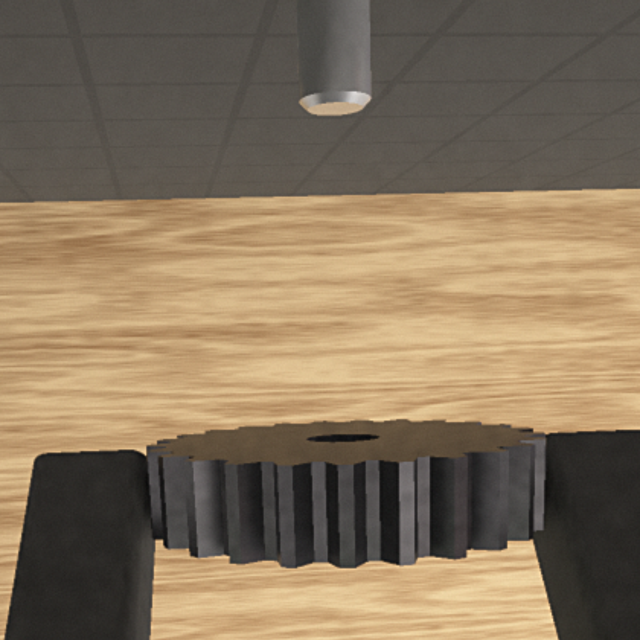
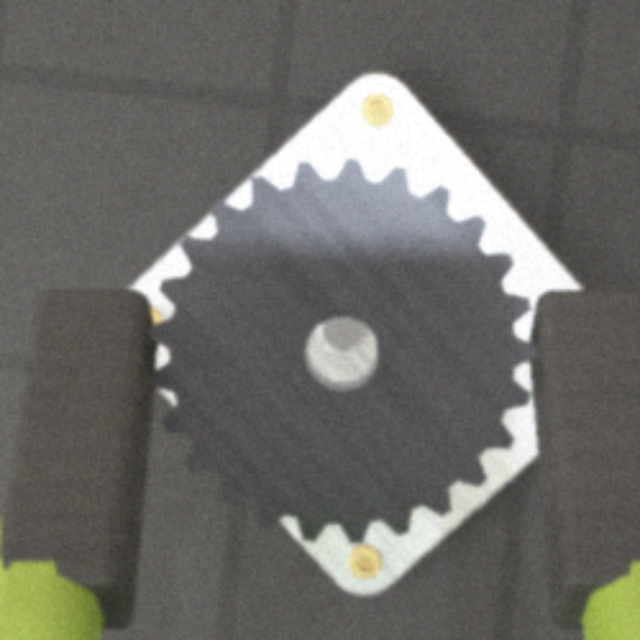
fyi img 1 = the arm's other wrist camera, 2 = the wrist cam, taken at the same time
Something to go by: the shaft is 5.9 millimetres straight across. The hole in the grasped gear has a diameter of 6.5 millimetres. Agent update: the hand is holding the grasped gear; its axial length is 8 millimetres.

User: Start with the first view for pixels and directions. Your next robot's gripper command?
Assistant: It's lined up and straight, so slide it straight on.
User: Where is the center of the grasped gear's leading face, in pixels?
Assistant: (342, 437)
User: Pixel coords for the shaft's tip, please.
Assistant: (335, 108)
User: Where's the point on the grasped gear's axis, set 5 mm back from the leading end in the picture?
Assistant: (344, 494)
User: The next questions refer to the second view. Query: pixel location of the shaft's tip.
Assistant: (342, 330)
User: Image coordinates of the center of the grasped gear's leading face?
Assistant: (342, 347)
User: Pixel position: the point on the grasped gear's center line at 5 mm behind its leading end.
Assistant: (342, 351)
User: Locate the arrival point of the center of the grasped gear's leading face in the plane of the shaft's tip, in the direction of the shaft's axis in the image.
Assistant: (342, 331)
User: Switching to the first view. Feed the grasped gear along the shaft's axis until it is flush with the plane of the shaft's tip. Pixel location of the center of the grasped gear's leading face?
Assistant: (335, 108)
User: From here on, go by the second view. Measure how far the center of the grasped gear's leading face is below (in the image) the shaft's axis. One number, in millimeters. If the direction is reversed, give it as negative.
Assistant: 0.0
